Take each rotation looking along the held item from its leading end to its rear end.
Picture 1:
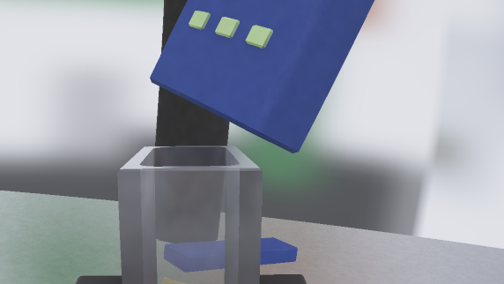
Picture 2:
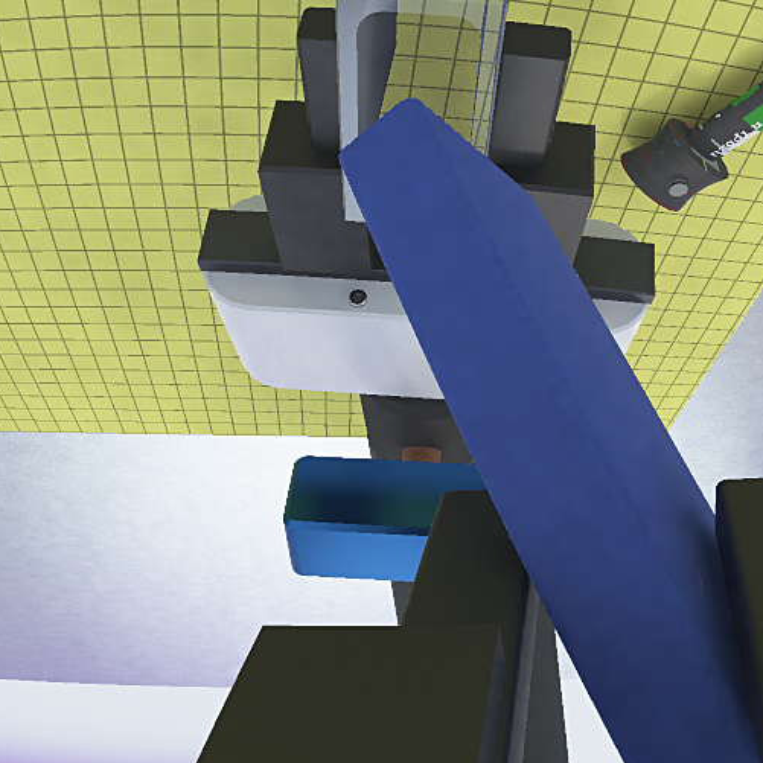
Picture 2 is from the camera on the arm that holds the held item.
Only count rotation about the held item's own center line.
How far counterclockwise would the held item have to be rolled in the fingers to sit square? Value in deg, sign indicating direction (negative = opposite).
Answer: 23
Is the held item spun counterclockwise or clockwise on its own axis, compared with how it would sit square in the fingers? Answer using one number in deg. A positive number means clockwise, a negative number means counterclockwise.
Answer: 23
